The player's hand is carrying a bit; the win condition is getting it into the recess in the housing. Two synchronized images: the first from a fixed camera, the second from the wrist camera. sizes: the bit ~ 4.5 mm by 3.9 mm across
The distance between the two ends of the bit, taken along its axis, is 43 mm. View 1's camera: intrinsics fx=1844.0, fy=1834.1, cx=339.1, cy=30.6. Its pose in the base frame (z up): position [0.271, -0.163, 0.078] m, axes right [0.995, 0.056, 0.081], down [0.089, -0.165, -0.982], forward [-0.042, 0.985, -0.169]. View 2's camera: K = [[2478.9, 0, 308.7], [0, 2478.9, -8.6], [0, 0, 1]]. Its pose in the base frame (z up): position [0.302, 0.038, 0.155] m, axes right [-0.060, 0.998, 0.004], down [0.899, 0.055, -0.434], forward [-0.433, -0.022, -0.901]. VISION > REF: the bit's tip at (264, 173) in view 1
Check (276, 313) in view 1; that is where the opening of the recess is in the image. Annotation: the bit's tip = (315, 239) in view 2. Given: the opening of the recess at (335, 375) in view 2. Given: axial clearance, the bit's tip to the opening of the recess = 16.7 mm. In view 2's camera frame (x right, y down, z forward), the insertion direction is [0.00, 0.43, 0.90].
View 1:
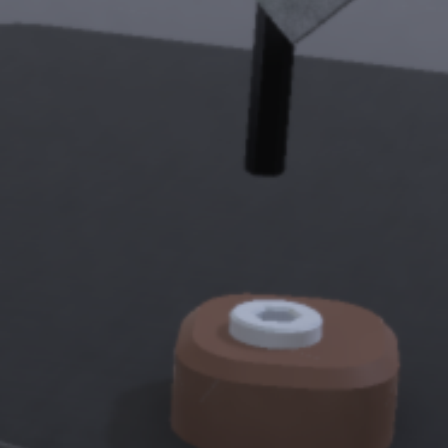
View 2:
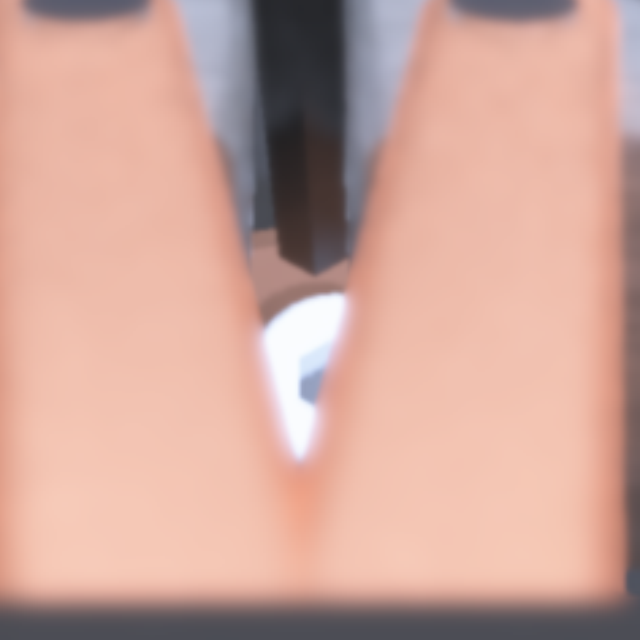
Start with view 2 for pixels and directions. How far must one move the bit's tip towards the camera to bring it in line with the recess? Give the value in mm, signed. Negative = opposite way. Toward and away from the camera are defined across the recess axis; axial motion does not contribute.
2.6

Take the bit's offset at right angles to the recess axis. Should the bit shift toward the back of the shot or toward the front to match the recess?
Toward the front

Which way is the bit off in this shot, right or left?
It's off to the left.

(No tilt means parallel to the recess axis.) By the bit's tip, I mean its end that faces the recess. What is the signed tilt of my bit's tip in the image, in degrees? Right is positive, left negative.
2°

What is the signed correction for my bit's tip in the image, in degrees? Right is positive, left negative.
-2°

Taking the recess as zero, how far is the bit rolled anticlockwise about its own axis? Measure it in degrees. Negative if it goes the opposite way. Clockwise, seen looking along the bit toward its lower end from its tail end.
0

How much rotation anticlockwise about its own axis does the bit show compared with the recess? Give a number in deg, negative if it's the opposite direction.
0

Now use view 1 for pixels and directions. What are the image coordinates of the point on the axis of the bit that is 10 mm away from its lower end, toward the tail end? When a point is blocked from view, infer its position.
(270, 86)

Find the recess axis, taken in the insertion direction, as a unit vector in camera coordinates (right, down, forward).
[-0.08, 0.98, 0.17]

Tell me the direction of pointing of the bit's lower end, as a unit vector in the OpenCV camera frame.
[-0.08, 0.98, 0.20]

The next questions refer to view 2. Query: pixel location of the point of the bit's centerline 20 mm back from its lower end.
(305, 94)

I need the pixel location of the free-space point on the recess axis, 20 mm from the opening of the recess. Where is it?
(341, 264)

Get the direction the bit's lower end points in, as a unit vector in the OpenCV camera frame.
[0.03, 0.43, 0.90]

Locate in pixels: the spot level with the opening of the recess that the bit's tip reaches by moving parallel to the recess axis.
(313, 333)

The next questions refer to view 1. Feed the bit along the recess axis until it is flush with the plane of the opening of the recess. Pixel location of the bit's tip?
(253, 315)

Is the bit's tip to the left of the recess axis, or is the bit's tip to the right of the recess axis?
left

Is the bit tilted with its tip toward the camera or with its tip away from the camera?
It's tilted 2° with its tip away from the camera.
